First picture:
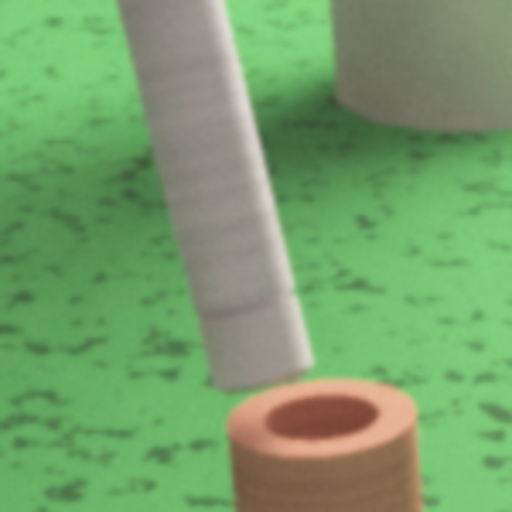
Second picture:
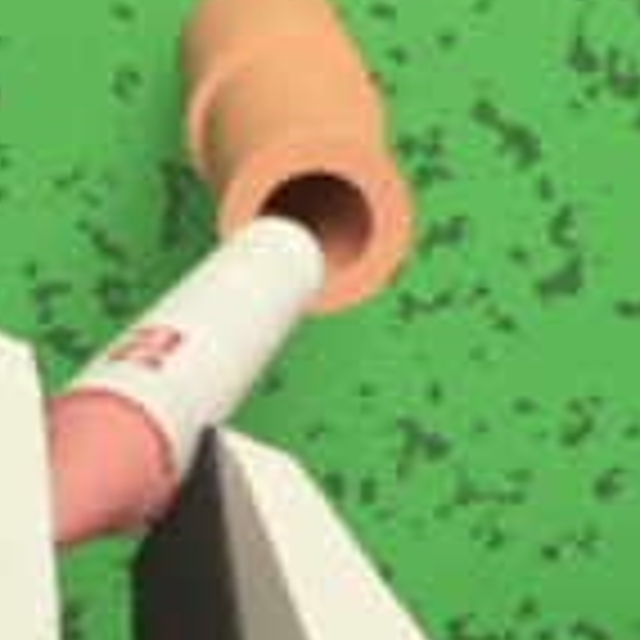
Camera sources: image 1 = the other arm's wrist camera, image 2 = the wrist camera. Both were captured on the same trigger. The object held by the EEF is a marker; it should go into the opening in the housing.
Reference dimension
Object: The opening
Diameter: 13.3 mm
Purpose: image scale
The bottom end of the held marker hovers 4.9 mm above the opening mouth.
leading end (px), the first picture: (265, 384)
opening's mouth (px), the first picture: (321, 417)
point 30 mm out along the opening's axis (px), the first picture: (300, 164)
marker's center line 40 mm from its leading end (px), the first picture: (177, 34)
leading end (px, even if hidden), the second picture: (272, 267)
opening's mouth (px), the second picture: (314, 225)
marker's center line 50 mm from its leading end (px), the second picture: (173, 378)
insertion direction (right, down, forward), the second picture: [0.03, -0.36, 0.93]
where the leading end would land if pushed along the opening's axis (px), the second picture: (269, 251)
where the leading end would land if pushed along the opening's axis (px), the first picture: (269, 424)

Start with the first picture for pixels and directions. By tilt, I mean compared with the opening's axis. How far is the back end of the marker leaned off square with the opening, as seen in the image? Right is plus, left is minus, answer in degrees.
-9°

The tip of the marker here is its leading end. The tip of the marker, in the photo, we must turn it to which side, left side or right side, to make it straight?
left

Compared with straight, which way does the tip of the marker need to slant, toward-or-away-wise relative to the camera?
Away from the camera

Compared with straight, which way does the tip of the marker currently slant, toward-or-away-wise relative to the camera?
Toward the camera

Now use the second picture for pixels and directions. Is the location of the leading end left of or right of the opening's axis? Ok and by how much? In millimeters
left, 5.7 mm
